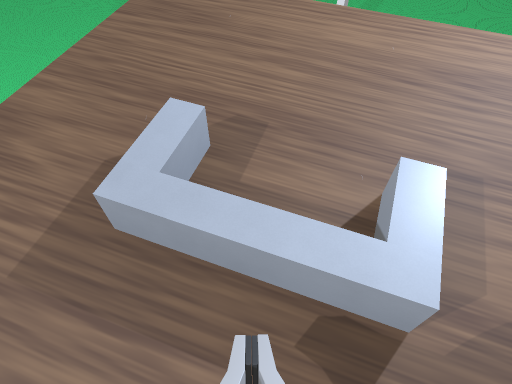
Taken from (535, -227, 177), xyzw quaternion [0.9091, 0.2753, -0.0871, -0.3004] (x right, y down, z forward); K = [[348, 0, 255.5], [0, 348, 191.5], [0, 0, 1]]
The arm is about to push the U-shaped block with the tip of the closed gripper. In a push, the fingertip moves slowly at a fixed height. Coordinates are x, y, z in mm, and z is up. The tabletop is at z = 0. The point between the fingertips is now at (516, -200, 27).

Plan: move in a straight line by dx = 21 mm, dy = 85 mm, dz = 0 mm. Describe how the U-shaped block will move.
It slides, and turns counterclockwise by about 20° (seen from above).
